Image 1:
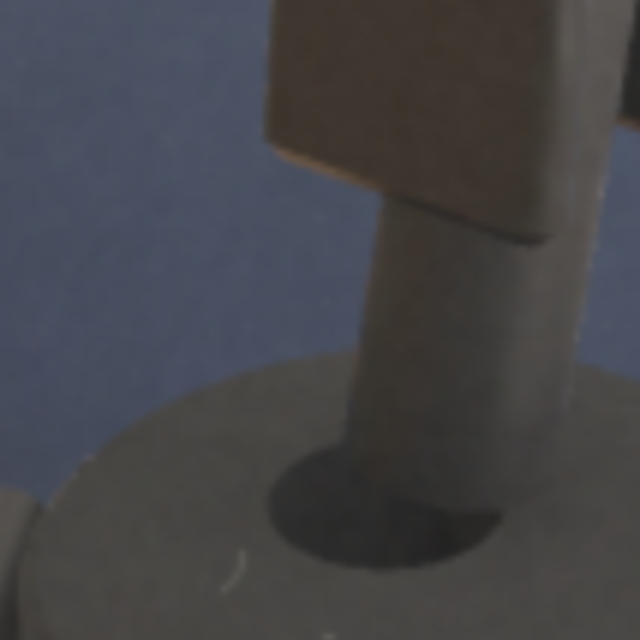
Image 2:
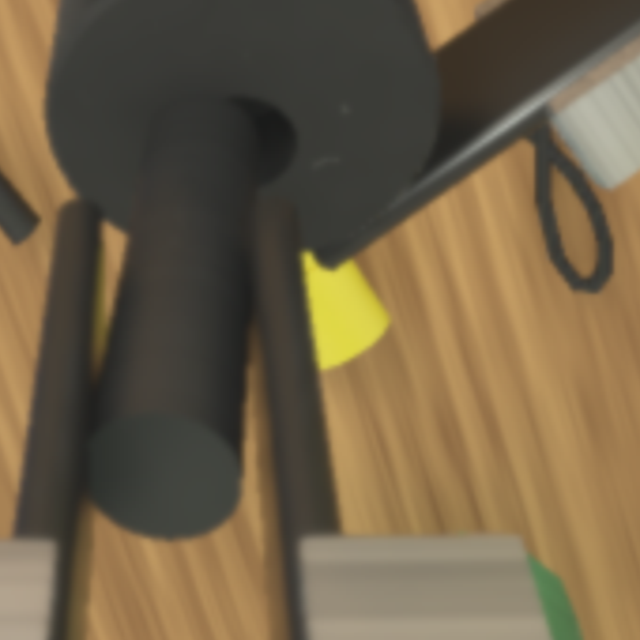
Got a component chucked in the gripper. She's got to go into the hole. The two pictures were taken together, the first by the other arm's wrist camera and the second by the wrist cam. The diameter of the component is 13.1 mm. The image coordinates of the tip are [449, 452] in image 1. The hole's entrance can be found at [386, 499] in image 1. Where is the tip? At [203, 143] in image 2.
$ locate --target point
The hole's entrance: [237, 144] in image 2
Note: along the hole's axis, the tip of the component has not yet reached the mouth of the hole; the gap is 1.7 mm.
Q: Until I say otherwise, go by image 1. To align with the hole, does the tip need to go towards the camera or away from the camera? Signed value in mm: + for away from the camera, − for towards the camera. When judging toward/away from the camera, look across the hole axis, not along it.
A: -2.3
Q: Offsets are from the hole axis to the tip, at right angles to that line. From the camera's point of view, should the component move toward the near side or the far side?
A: Toward the near side.
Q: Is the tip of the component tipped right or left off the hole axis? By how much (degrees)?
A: 8° left
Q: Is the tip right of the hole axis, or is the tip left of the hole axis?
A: Right
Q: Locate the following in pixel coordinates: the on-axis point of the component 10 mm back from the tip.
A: [475, 294]
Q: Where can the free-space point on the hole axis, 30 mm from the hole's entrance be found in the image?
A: [389, 7]
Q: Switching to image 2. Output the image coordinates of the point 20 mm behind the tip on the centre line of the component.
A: [186, 276]
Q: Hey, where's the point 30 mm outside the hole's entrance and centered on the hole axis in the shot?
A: [254, 385]
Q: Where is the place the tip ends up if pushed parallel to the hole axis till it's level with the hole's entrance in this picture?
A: [202, 133]
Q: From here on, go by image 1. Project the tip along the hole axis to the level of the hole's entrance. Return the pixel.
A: [449, 478]
